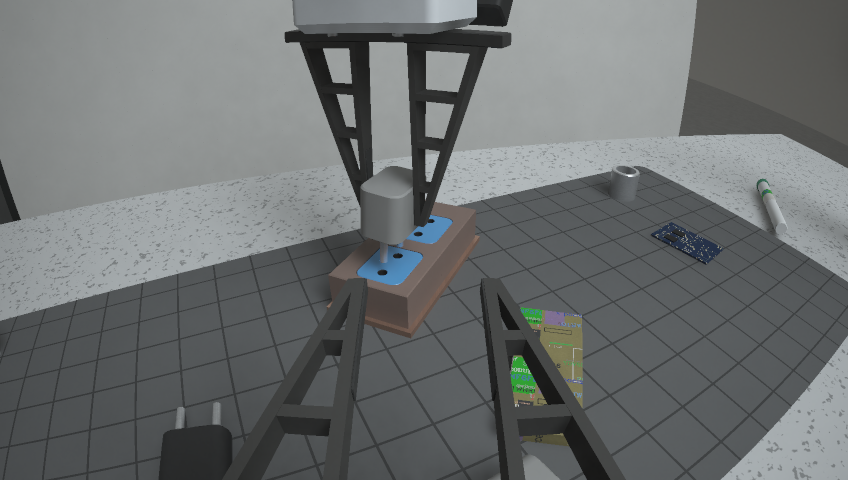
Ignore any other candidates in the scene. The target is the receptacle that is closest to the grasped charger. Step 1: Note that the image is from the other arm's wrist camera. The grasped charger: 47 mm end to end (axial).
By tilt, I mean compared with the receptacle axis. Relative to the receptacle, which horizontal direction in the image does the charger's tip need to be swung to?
Right
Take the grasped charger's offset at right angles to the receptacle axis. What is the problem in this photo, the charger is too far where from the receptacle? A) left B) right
B
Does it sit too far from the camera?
Yes.
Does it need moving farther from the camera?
No.
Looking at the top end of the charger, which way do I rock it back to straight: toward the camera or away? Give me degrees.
Away from the camera, 2°
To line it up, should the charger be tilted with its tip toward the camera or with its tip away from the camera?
Tilt it 2° with its tip toward the camera.
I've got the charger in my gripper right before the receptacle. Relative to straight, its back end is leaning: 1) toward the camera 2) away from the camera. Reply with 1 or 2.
1
